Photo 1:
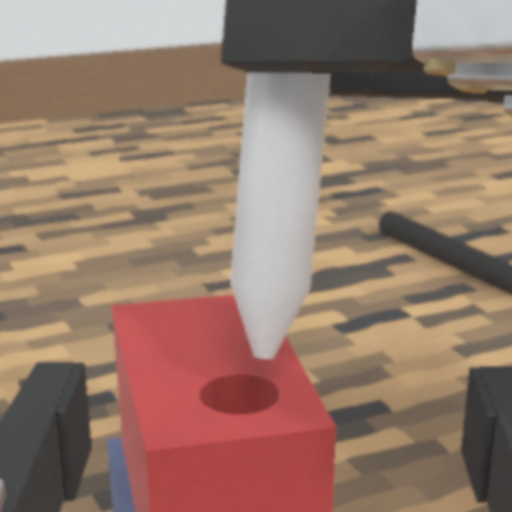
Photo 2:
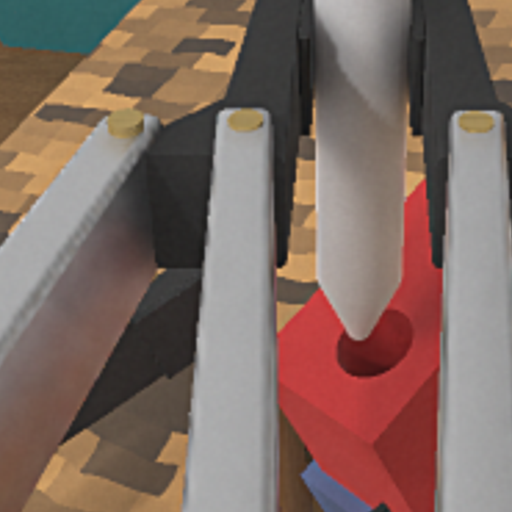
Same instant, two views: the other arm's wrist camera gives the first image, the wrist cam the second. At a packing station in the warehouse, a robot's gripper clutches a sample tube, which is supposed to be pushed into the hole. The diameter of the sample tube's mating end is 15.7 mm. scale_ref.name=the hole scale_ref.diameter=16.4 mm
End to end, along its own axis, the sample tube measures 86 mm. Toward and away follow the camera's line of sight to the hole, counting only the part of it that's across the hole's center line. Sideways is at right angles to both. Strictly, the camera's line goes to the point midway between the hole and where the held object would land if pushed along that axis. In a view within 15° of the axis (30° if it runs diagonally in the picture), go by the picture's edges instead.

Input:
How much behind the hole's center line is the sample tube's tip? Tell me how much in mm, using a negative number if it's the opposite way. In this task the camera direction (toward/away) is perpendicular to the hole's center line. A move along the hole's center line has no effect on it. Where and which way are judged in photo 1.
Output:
-2.6

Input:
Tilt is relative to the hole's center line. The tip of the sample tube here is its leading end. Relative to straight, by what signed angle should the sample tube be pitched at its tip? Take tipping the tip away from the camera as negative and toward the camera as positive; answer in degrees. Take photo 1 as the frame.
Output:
-21°

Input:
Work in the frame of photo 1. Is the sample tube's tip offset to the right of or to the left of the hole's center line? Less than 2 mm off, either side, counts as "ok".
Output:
right

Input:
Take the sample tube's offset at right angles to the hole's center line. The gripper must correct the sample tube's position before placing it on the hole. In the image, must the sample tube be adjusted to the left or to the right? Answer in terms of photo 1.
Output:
To the left

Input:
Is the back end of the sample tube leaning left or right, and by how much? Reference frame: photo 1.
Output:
Right, 5°

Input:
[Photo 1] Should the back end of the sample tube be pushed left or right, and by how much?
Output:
Left, 5°
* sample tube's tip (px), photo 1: (263, 357)
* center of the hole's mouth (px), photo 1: (239, 393)
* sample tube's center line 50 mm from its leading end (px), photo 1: (286, 97)
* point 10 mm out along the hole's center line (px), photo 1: (239, 350)
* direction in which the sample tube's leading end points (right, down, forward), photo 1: [-0.09, 0.99, 0.14]
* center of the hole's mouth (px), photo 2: (374, 342)
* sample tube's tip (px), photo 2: (359, 332)
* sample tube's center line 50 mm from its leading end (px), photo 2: (361, 107)
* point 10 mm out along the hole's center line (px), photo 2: (356, 309)
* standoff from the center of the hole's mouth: 9.9 mm
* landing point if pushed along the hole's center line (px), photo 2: (376, 364)
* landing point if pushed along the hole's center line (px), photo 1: (263, 400)
